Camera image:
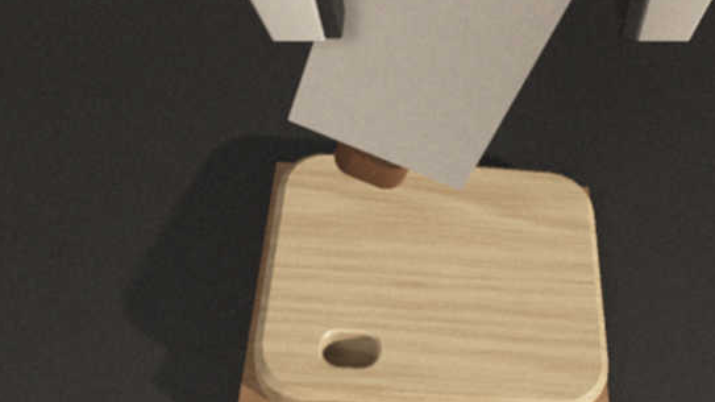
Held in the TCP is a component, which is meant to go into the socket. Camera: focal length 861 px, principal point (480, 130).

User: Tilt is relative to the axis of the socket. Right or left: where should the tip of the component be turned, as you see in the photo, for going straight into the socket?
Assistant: right
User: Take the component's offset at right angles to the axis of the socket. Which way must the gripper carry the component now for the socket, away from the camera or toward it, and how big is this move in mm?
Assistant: Away from the camera, 2 mm.
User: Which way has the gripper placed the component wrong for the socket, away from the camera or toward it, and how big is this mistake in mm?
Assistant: Toward the camera, 2 mm.
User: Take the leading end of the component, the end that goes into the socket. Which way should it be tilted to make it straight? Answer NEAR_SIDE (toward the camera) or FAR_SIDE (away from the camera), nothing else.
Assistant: FAR_SIDE
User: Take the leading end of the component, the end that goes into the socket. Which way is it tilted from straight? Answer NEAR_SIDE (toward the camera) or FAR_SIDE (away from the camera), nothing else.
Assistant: NEAR_SIDE
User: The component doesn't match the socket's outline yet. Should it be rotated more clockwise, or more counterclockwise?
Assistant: It should be rotated more counterclockwise.
